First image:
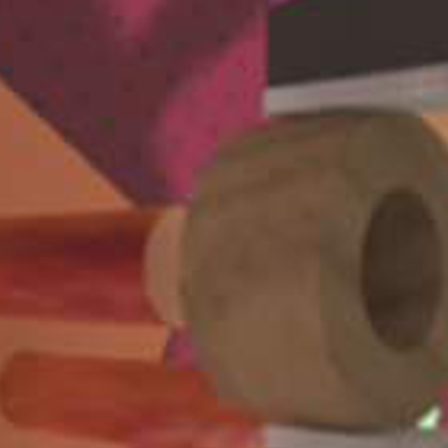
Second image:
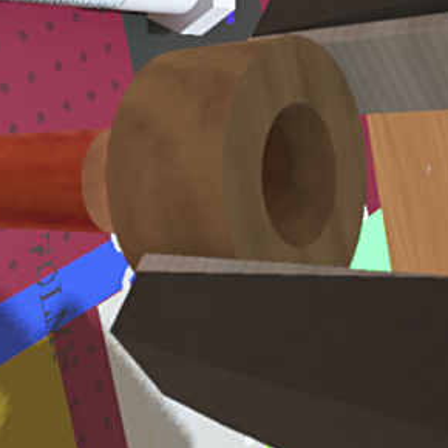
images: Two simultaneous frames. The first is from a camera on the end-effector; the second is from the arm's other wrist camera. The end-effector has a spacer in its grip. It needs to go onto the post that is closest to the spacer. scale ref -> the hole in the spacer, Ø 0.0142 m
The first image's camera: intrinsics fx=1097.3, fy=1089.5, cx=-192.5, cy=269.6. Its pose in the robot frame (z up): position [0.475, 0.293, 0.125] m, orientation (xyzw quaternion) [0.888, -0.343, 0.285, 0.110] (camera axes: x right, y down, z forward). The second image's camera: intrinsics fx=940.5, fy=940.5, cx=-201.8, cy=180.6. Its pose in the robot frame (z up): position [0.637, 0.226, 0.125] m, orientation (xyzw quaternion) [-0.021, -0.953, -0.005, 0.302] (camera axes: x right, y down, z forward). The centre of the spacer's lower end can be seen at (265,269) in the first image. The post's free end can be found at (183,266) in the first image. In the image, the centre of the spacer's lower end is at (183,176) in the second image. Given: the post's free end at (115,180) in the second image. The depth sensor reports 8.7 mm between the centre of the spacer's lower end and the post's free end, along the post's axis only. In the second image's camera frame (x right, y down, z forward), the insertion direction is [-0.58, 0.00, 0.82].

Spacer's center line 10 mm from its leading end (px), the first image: (373,270)
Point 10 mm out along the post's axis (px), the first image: (276,266)
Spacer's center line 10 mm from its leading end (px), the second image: (274,175)
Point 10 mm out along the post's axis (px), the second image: (195,180)
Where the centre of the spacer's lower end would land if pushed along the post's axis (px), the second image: (115,177)
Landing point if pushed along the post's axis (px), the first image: (185,269)
